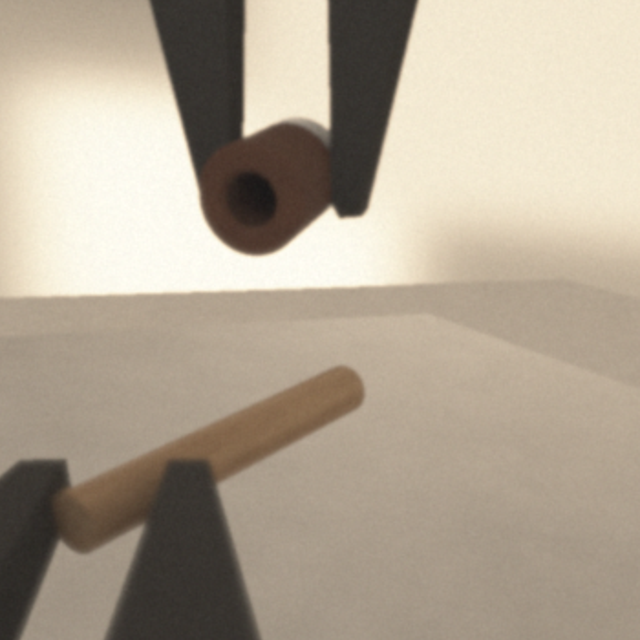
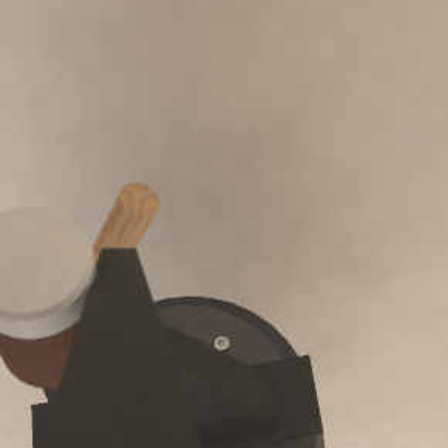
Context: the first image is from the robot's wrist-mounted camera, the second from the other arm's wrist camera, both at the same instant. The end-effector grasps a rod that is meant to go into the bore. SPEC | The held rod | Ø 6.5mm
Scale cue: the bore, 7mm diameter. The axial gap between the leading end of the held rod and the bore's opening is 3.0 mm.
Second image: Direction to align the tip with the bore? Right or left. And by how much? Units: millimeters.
15.3 mm left
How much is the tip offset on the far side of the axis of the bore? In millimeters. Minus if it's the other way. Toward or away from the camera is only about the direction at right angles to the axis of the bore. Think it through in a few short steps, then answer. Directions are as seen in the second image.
The second image: tip at [139, 199], bore at [54, 339]
The first image: tip at [344, 388], bore at [249, 201]
Let g be the gap along the axis, d the offset away from the second image's camera, and s the offset to the right in the second image
s ≈ 15.3 mm
In the second image it looks -16.4 mm out along the axis: 0.39 g - 0.91 d + 0.16 s = -16.4
In the first image it looks 2.2 mm out along the axis: 0.38 g + 0.56 d - 0.74 s = 2.2
Solving: g = 3.1 mm, d = 22.0 mm
So: +22.0
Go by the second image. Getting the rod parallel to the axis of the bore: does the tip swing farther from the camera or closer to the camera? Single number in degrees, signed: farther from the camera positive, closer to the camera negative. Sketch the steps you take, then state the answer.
Tip at [139, 199]
10 mm back along its center line: [121, 234]
If it were straight, that would be at [141, 232]
The difference has a component of 1.3 px closer to the camera
At about 5.28 px/mm, that's 1.3 / 5.28 = 0.2 mm
Its tail end leans asin(0.2 / 10) = 1° that way, so its tip points farther from the camera
So: -1
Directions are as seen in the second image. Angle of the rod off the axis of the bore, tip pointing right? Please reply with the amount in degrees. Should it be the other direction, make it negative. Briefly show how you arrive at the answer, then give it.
Tip at [139, 199]
10 mm back along its center line: [121, 234]
If it were straight, that would be at [141, 232]
The difference has a component of 20.8 px left
At about 6.09 px/mm, that's 20.8 / 6.09 = 3.4 mm
Its tail end leans asin(3.4 / 10) = 20° that way, so its tip points right
So: +20
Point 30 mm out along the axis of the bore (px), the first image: [155, 263]
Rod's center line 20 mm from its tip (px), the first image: [253, 434]
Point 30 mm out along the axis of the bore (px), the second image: [76, 405]
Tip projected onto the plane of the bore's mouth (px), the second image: [139, 189]
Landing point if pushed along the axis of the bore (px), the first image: [350, 380]
